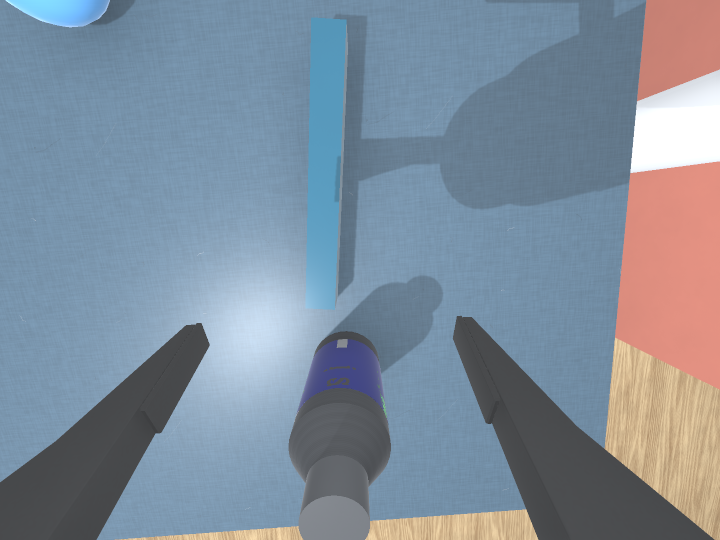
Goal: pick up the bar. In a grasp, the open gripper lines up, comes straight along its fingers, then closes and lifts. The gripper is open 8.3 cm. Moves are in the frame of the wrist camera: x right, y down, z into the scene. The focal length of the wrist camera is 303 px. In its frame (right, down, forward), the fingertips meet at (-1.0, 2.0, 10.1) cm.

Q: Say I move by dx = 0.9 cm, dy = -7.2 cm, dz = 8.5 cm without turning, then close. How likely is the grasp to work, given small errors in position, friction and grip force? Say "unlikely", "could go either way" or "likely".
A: could go either way
